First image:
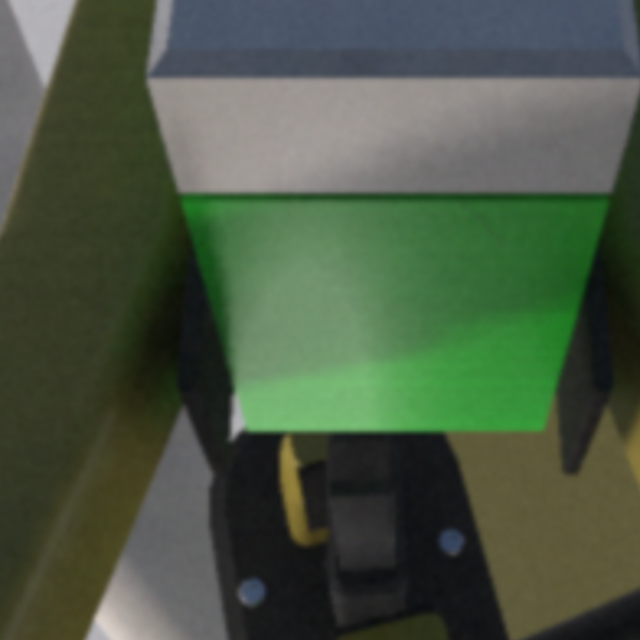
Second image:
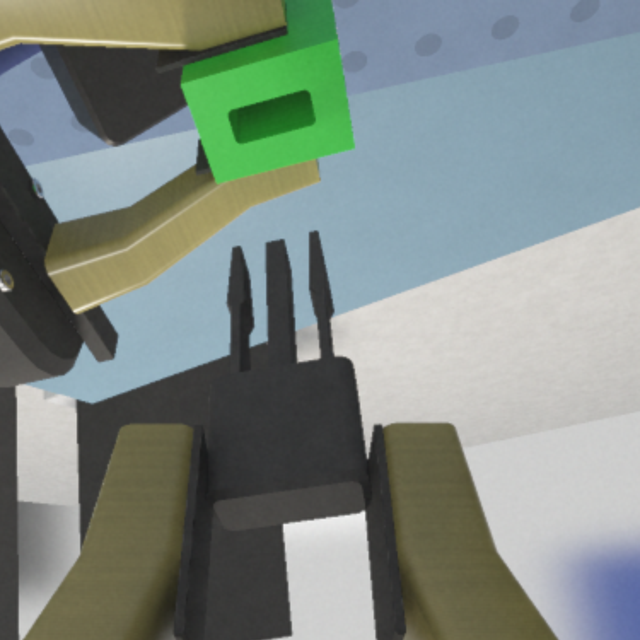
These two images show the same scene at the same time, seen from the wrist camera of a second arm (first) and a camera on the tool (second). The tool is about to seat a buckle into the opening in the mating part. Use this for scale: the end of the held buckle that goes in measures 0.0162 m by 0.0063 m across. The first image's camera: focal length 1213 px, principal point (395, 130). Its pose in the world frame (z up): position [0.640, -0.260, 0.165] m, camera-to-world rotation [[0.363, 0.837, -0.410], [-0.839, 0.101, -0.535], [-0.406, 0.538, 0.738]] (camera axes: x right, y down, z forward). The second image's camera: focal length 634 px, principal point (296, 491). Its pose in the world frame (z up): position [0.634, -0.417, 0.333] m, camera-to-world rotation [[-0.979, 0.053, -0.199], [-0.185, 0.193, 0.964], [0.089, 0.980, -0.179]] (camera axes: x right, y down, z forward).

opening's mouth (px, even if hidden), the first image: (395, 238)
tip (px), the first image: (358, 424)
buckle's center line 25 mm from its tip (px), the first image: (364, 495)
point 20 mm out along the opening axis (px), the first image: (395, 347)
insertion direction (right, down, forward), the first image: [0.00, -0.56, -0.83]
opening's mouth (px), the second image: (271, 117)
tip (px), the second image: (278, 255)
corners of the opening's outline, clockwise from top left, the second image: (225, 111), (309, 88), (316, 124), (236, 145)
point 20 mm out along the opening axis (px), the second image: (272, 172)
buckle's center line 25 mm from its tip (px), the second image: (283, 359)
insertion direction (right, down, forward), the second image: [-0.03, -0.83, 0.56]
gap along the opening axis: 39.0 mm
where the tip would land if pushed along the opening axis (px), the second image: (276, 136)
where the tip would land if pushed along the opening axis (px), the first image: (345, 238)
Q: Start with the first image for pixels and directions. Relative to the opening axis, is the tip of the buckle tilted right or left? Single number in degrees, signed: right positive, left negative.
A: 0
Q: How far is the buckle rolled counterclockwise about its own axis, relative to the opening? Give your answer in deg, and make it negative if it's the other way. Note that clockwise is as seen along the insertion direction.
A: -3
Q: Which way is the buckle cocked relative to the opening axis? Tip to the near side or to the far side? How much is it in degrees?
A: 1° to the near side
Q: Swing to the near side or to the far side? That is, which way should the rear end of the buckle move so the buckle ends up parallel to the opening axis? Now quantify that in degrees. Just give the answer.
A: 1° to the near side
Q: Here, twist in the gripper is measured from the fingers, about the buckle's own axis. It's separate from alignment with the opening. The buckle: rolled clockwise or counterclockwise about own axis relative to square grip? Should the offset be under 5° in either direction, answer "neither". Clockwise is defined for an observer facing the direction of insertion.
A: counterclockwise
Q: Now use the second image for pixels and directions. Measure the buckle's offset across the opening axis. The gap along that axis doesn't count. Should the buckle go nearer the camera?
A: Yes
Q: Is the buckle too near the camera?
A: No
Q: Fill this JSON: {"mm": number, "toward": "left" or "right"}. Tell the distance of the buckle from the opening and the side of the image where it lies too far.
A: {"mm": 0.9, "toward": "right"}
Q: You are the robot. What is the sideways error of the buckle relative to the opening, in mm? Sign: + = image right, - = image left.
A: +0.9 mm
